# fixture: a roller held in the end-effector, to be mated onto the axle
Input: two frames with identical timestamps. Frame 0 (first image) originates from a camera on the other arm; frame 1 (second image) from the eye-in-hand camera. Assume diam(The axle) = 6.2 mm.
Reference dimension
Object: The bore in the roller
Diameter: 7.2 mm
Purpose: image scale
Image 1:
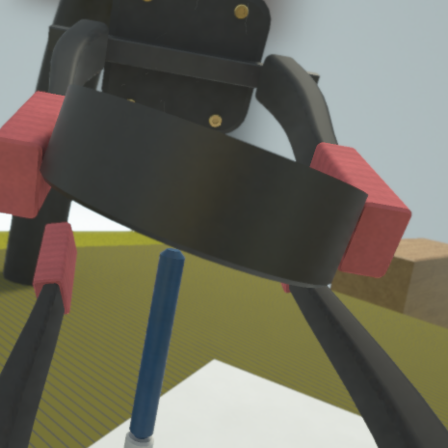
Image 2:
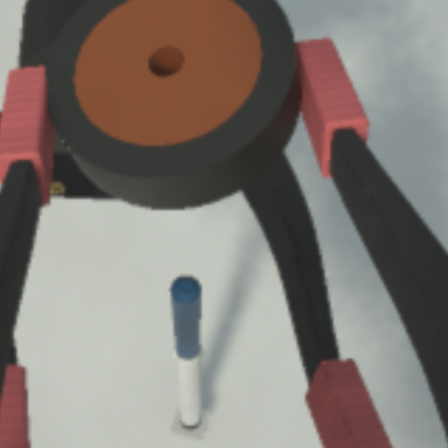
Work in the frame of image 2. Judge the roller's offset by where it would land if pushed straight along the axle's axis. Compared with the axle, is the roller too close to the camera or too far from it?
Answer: Too far

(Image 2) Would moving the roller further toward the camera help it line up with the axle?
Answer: Yes

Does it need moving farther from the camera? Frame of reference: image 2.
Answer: No.

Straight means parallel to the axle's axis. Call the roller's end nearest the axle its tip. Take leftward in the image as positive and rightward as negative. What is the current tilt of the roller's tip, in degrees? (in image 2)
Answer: -10.7°

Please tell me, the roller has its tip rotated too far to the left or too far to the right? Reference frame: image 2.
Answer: Too far to the right.
